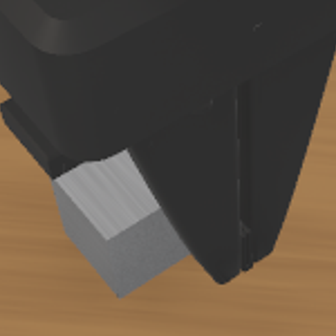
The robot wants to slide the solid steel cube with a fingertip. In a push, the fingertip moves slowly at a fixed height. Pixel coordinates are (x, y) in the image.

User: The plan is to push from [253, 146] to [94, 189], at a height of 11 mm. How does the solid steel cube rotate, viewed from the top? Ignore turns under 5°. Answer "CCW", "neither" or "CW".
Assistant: CCW
